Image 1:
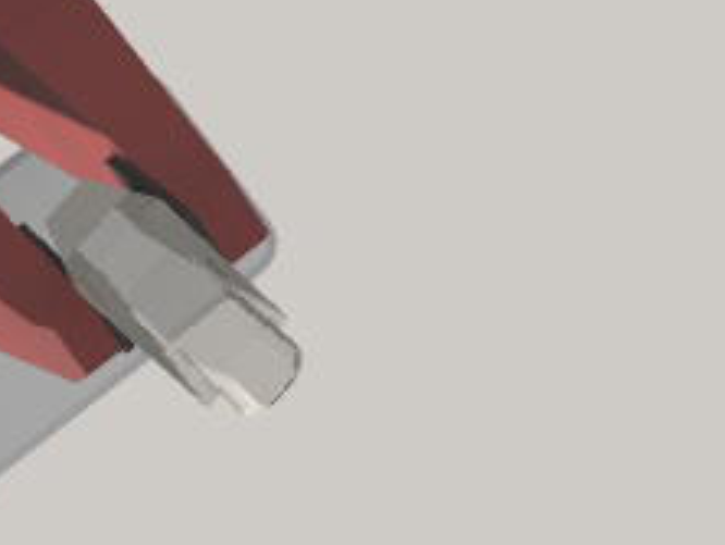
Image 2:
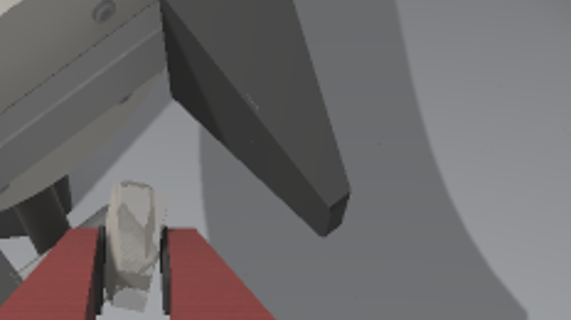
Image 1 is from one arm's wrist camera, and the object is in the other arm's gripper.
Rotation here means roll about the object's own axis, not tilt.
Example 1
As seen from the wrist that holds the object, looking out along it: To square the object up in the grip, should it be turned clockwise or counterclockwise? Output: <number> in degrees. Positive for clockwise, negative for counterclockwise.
-12
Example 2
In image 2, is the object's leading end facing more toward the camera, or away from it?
away
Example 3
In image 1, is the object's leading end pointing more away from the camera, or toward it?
toward
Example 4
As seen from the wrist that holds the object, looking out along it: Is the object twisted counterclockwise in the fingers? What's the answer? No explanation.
no
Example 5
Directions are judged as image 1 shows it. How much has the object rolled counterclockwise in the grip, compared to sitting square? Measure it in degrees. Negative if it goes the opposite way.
12
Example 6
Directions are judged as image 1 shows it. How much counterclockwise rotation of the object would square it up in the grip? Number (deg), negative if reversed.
-12
